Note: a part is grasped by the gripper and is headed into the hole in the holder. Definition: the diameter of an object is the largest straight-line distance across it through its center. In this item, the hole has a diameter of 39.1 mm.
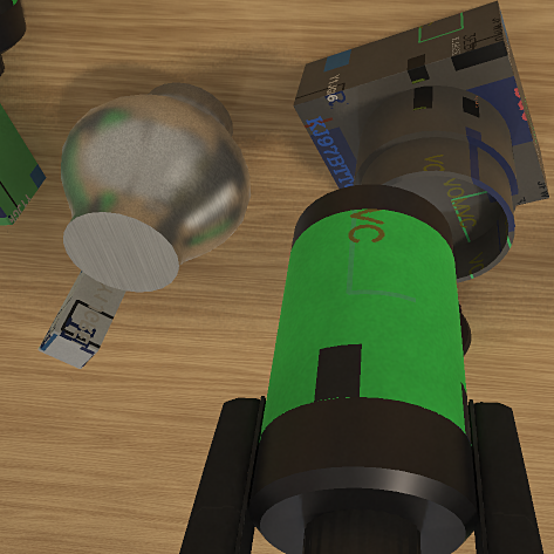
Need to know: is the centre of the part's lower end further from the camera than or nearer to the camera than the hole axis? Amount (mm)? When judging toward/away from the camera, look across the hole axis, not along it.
nearer, 18.7 mm
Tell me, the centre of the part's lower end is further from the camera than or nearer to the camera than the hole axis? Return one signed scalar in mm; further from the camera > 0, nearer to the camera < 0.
-18.7
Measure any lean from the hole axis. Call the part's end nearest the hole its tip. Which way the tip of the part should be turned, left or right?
It should be turned to the right.
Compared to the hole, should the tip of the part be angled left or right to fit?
Right.
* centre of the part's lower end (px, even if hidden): (372, 238)
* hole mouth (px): (433, 232)
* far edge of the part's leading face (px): (372, 283)
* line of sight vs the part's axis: 45°
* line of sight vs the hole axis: 44°
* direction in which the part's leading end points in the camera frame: [0.04, -0.67, 0.74]
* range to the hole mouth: 17.4 cm
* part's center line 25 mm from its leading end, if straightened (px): (363, 328)
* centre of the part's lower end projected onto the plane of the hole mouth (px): (379, 175)
